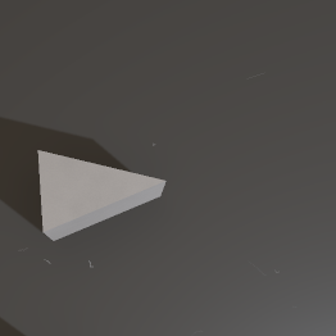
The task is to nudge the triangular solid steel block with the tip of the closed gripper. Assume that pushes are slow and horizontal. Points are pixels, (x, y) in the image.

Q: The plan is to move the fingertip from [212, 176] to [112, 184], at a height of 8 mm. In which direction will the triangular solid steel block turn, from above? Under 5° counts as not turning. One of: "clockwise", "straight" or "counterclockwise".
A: clockwise
